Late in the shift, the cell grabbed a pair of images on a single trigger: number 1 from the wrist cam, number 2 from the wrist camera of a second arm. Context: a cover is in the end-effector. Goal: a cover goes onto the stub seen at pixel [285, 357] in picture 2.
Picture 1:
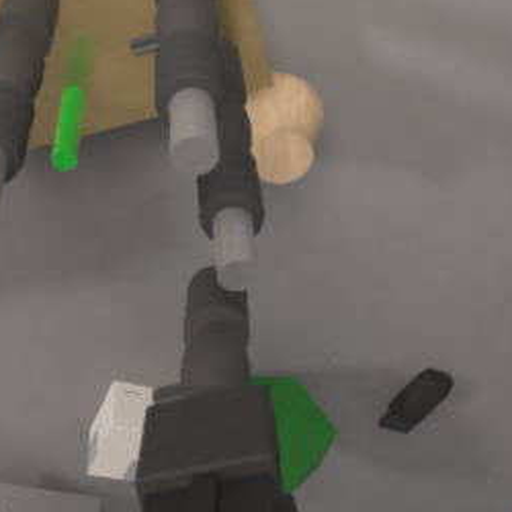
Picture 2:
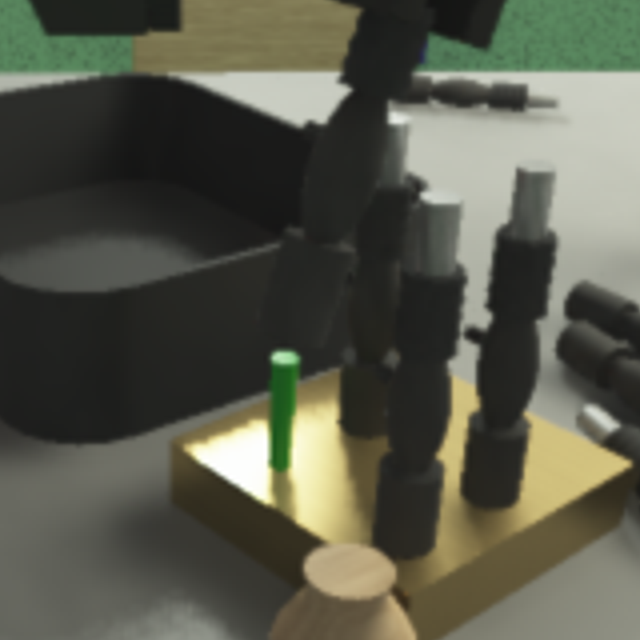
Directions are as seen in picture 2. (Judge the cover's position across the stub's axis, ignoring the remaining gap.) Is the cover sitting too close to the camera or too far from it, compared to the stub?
Too close
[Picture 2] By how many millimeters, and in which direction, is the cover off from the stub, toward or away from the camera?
40 mm toward the camera
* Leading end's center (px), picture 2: [288, 334]
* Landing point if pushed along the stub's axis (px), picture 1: [211, 216]
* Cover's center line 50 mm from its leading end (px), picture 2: [375, 77]
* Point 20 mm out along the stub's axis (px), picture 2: [289, 276]
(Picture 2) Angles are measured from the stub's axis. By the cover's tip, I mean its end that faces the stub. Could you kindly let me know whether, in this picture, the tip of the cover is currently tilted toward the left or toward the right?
The tip is tilted toward the left.
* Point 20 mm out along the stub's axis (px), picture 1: [55, 216]
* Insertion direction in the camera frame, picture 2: [-0.03, 0.89, 0.46]
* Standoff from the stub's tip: 26 mm
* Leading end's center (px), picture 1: [217, 292]
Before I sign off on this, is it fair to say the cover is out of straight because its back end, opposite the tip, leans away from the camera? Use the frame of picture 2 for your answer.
Yes
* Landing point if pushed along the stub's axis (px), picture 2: [281, 452]
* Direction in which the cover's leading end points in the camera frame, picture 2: [-0.30, 0.92, 0.25]
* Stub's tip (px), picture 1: [64, 160]
